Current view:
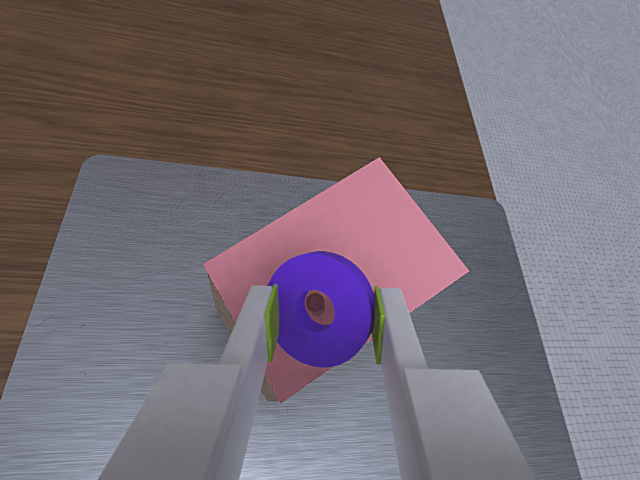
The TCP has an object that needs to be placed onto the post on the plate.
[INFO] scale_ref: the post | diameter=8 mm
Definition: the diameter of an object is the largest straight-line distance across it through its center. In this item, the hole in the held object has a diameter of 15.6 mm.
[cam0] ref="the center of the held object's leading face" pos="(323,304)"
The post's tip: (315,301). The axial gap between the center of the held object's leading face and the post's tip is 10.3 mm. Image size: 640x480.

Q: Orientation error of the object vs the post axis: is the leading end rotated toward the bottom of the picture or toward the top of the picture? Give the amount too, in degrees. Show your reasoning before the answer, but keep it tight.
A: Leading end at (323,304)
10 mm back along its center line: (312,312)
If it were straight, that would be at (322,302)
The difference has a component of 9.4 px toward the bottom of the picture
At about 2.83 px/mm, that's 9.4 / 2.83 = 3.3 mm
Its tail end leans asin(3.3 / 10) = 19° that way, so its leading end points toward the top of the picture
So: up, 19 degrees

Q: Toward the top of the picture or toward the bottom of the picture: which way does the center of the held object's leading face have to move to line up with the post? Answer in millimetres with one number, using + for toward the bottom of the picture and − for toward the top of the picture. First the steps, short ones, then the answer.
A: Leading end at (323,304), post at (315,301)
Gap along the axis ≈ 10.3 mm
Pushed straight on, it lands at (323,307)
Its miss has a component of 5.3 px toward the bottom of the picture
Scale that way ≈ 2.43 px/mm
Offset = 5.3 / 2.43 = 2.2 mm
So: -2.2

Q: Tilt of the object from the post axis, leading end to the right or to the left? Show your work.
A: Leading end at (323,304)
10 mm back along its center line: (312,312)
If it were straight, that would be at (322,302)
The difference has a component of 10.0 px to the left
At about 2.78 px/mm, that's 10.0 / 2.78 = 3.6 mm
Its tail end leans asin(3.6 / 10) = 21° that way, so its leading end points to the right
So: right

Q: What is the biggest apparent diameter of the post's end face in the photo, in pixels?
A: 11 px

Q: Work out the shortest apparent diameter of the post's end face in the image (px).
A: 11 px

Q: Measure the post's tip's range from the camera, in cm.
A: 14.5 cm

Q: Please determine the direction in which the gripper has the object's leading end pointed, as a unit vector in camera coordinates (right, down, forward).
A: [0.37, -0.07, 0.93]
